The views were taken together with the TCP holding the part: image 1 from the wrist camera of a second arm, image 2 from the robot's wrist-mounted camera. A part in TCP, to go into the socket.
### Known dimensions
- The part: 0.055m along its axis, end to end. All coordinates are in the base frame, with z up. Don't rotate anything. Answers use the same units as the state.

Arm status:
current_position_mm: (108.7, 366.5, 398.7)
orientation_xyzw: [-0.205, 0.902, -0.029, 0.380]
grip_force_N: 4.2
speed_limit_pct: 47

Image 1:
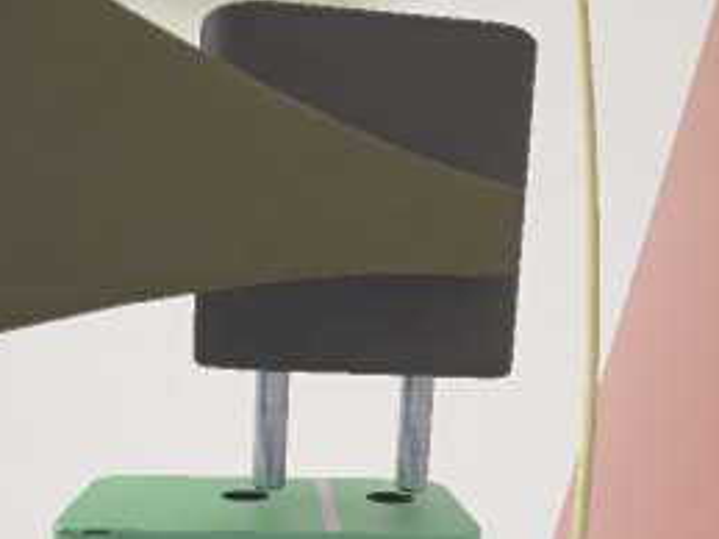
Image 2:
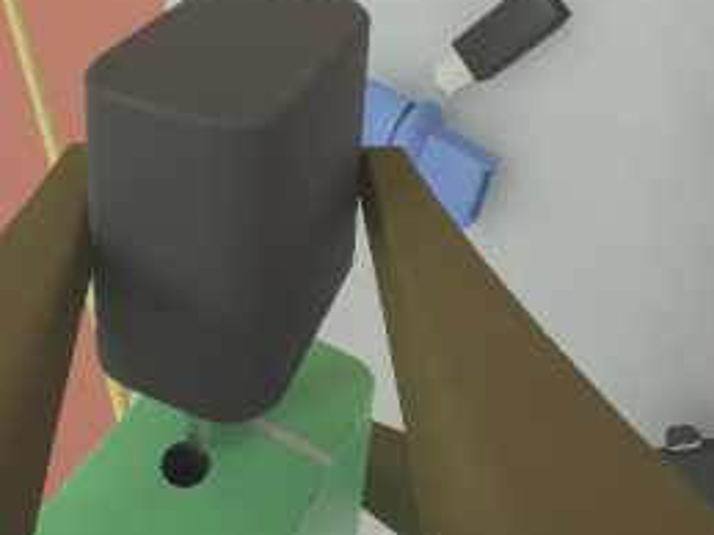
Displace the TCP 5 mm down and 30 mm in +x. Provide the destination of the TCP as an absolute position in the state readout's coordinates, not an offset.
(138.7, 366.5, 393.7)
